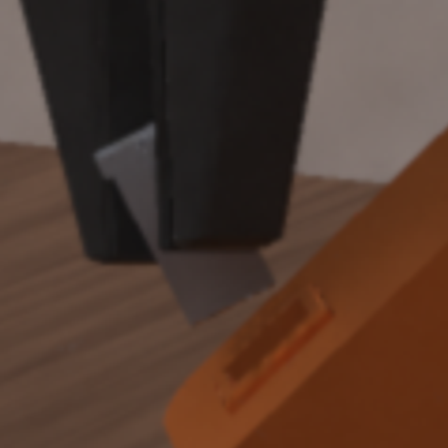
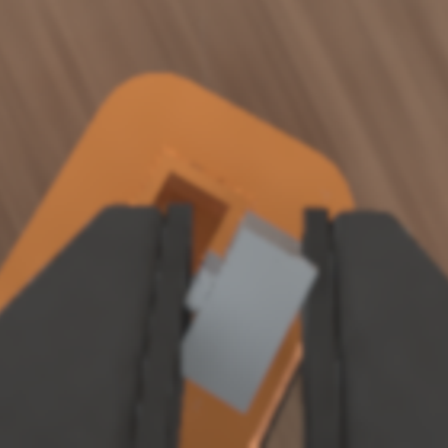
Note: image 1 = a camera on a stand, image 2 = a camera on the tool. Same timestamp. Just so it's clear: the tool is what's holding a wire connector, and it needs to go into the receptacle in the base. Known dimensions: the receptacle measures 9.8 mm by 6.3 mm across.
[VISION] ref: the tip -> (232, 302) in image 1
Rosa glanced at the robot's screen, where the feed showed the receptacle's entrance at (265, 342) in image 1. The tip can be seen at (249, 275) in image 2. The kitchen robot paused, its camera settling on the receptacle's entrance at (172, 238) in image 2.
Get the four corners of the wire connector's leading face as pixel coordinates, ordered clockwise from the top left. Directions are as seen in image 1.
(188, 318), (272, 276), (277, 285), (191, 328)
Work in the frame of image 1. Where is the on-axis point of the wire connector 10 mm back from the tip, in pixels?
(185, 208)
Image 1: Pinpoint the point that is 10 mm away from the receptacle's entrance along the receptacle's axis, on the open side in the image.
(190, 269)
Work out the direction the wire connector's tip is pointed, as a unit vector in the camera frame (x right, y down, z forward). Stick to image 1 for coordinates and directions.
[0.44, 0.87, 0.22]
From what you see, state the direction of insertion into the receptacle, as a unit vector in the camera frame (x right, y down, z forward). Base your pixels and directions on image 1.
[0.68, 0.66, 0.32]
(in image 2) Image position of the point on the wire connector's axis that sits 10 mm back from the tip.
(246, 297)
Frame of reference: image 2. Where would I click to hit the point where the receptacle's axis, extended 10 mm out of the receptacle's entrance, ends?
(169, 210)
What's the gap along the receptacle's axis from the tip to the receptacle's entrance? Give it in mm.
3 mm
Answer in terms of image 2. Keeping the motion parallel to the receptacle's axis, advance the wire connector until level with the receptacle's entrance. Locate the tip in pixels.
(248, 282)
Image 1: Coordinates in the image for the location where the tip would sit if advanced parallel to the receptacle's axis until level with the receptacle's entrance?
(252, 321)
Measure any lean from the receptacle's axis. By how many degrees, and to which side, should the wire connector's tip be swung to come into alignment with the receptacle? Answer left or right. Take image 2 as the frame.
2.4 degrees, left
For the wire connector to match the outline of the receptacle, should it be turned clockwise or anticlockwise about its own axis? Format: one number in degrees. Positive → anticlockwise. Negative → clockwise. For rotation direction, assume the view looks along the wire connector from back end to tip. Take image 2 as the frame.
0.4
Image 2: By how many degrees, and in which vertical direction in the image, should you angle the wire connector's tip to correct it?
19.4° down
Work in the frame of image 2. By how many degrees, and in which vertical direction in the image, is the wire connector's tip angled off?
19.4° up
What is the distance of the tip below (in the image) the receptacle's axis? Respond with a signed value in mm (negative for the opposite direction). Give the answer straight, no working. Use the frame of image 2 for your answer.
4
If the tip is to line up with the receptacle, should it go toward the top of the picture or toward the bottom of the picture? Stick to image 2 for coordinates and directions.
Up
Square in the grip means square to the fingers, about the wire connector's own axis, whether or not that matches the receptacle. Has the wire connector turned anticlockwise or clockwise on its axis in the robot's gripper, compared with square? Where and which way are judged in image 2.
Clockwise
